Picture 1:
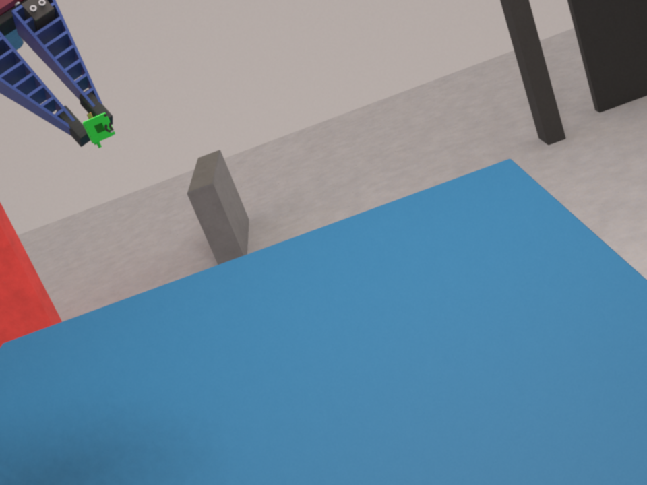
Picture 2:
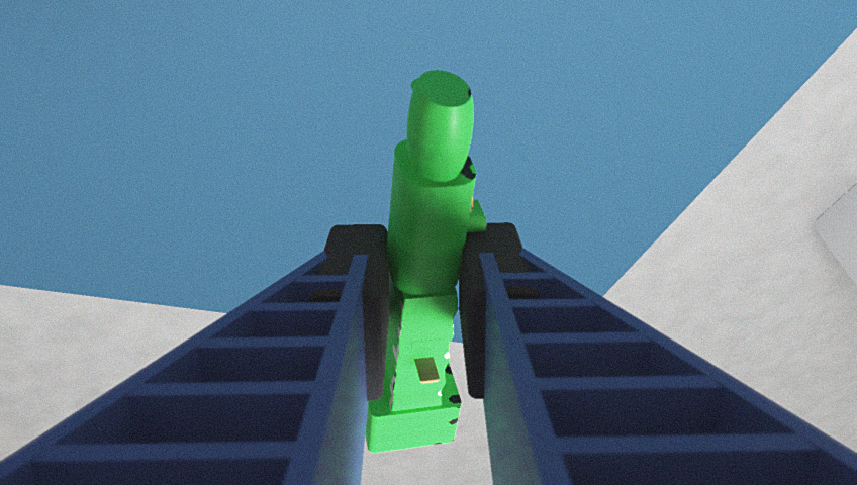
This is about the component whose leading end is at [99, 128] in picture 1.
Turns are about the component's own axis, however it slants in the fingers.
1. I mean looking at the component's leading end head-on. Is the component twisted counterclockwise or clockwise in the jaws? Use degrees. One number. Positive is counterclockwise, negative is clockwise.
-12.3
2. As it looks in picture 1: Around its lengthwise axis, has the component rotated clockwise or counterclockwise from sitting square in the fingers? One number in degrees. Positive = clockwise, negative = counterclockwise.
12.3
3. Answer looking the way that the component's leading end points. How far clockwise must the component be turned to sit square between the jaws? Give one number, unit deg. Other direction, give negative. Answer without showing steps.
12.3
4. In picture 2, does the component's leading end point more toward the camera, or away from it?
Away
